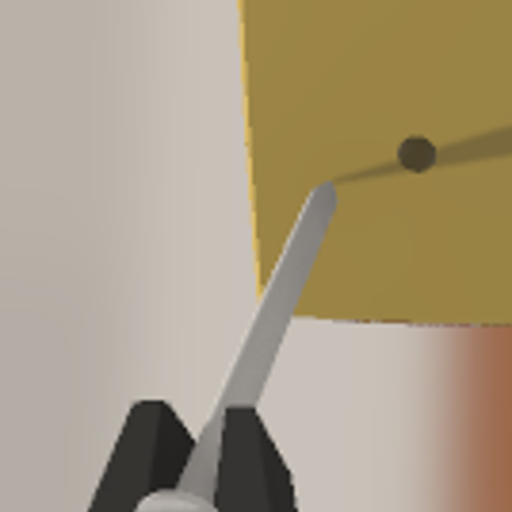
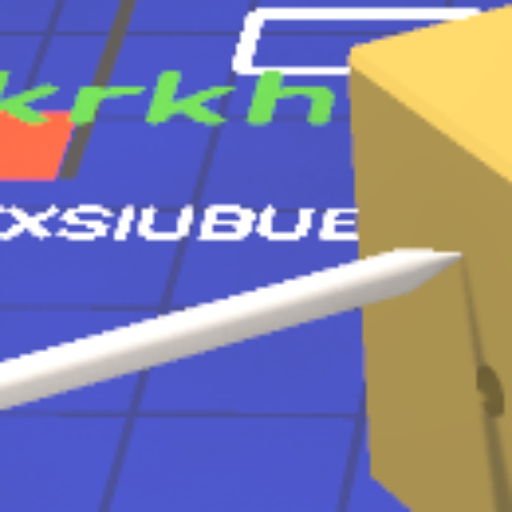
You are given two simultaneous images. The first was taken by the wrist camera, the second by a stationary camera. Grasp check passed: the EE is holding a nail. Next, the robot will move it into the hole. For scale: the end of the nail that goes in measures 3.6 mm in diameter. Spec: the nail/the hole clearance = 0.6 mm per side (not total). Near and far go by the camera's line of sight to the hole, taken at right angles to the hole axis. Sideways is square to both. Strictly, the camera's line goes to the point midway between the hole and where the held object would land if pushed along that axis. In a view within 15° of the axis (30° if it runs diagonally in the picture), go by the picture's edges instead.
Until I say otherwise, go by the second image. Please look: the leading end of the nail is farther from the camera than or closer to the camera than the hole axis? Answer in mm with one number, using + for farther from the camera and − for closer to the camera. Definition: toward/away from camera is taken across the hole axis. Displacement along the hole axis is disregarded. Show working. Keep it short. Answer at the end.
The second image: tip at x=460, y=255, hole at x=490, y=391
The first image: tip at x=330, y=182, hole at x=417, y=154
Let g be the gap along the axis, d the offset away from the second image's camera, and s the offset downward in the second image
s ≈ -11.5 mm
In the second image it looks -0.8 mm out along the axis: 0.91 g + 0.42 d + 0.01 s = -0.8
In the first image it looks -9.4 mm across the axis (right is positive): 0.72 d + 0.69 s = -9.4
Solving: g = 0.2 mm, d = -2.0 mm
Answer: -2.0
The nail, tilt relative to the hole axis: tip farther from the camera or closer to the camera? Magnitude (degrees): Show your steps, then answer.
If it were straight, the nail would be seen about 65° from end-on
It's seen about 65° from end-on
Its rear end leans 65 - 65 = 0°
Answer: 0°
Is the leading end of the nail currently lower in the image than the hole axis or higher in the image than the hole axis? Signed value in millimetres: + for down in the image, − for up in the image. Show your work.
Tip at x=460, y=255, hole at x=490, y=391
Gap along the axis ≈ 0.2 mm
Pushed straight in, it lands at x=461, y=254
Its miss has a component of 139.2 px up in the image
Scale that way ≈ 12.15 px/mm
Offset = 139.2 / 12.15 = 11.5 mm
Answer: -11.5
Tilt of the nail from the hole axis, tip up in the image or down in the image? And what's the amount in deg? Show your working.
Tip at x=460, y=255
30 mm back along its center line: x=134, y=348
If it were straight, that would be at x=134, y=348
The difference has a component of 0.5 px up in the image
At about 12.61 px/mm, that's 0.5 / 12.61 = 0.0 mm
Its rear end leans asin(0.0 / 30) = 0° that way
Answer: 0°
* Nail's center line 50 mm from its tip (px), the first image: x=238, y=397
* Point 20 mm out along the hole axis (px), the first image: x=397, y=221
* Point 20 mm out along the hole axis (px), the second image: x=278, y=455
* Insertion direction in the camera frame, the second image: [0.87, -0.31, 0.38]
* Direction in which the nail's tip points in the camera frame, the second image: [0.87, -0.31, 0.38]
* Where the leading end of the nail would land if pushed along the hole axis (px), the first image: x=330, y=182
